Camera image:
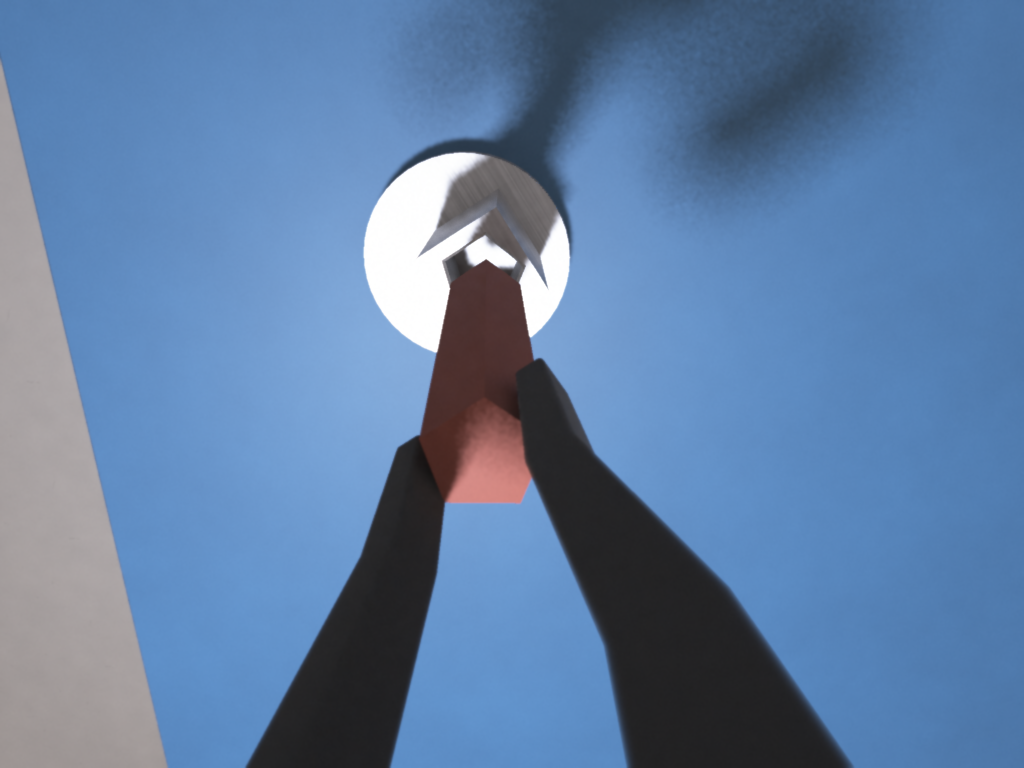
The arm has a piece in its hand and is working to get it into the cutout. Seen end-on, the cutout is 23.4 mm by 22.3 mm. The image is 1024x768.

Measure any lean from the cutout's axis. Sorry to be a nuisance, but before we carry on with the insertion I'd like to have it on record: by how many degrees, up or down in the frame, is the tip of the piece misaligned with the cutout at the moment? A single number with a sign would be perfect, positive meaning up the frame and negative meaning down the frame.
+2°
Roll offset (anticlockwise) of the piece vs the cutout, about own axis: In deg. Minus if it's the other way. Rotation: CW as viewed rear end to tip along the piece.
2
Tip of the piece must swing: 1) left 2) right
2
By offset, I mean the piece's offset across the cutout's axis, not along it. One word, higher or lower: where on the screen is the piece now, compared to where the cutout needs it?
lower
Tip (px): [485, 294]
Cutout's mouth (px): [483, 276]
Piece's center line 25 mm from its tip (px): [485, 322]
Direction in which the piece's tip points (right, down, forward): [-0.03, -0.41, 0.91]
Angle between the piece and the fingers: 0°
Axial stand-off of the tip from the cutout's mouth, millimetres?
Hard to tell when looking along the axis: probably 0 to 17 mm. A look from the side would settle it.
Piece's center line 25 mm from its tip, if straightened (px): [482, 319]
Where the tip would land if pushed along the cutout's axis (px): [487, 283]
